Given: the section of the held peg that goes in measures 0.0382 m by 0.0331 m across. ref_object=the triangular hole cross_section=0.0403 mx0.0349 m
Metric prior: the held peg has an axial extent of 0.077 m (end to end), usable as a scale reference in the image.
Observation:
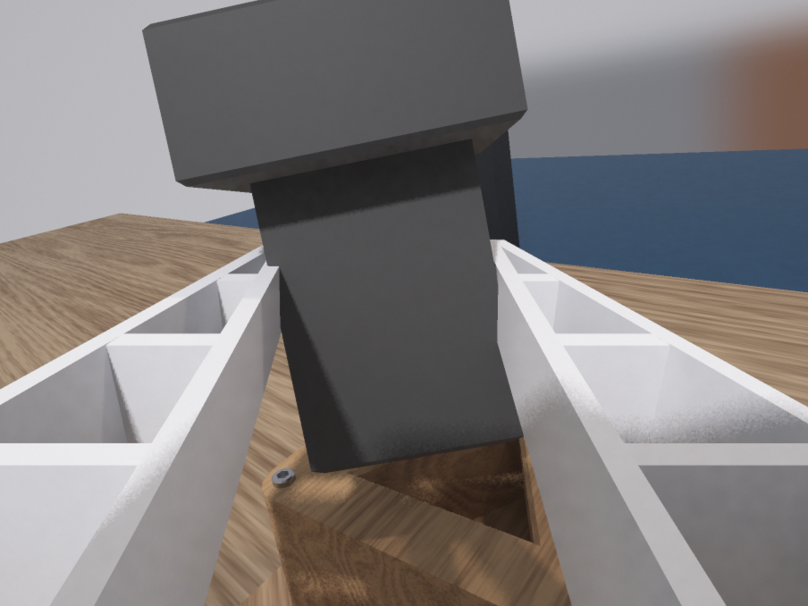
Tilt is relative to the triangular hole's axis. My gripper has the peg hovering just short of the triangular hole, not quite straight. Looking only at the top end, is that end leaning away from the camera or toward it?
Away from the camera.
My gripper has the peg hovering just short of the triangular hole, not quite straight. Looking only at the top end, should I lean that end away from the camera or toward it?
Toward the camera.
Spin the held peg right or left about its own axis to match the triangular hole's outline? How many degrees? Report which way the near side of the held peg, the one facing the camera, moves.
Left, 37°
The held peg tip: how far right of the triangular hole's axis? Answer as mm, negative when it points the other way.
-8.5
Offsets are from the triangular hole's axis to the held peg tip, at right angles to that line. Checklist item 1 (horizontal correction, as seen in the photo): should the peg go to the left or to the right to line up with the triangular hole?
Right
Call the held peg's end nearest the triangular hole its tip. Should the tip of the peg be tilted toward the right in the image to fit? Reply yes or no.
no
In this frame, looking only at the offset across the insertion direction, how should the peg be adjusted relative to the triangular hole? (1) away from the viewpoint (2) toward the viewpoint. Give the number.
1
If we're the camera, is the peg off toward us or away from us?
toward us
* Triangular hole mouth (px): [465, 466]
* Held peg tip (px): [417, 435]
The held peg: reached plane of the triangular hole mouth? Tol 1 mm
No
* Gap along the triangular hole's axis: 11.5 mm
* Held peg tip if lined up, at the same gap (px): [458, 418]
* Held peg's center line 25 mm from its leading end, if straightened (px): [398, 317]
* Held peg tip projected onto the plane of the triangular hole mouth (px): [426, 485]
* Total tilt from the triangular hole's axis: 12°
